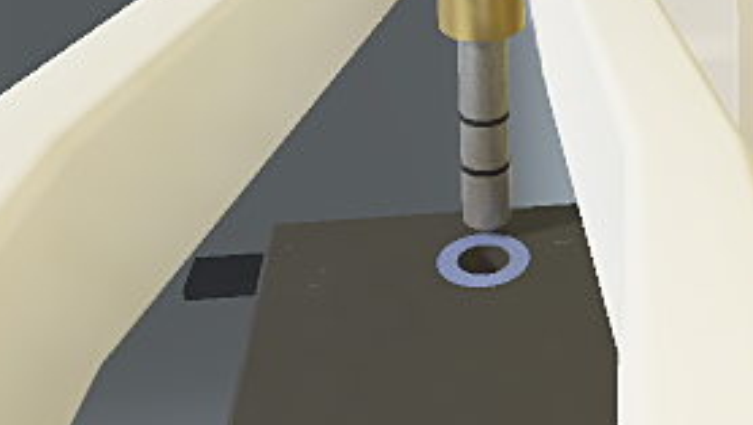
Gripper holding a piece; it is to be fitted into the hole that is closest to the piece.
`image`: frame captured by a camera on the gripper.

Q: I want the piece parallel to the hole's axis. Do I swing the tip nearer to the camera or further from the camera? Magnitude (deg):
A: nearer, 1°
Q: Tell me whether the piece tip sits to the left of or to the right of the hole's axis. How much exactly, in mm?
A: right, 1 mm
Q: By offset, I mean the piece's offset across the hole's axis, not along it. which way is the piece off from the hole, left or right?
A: right
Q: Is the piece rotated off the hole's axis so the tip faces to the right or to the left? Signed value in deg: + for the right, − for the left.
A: 0
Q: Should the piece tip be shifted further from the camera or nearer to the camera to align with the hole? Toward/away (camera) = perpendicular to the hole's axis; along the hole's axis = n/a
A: nearer
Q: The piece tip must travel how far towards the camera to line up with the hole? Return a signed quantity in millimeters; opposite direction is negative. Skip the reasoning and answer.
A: 7
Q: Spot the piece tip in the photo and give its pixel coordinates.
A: (487, 221)
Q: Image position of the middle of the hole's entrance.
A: (483, 259)
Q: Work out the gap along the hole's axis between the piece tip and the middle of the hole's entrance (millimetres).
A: 1 mm
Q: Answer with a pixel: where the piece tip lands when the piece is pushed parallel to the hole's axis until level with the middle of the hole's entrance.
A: (487, 230)
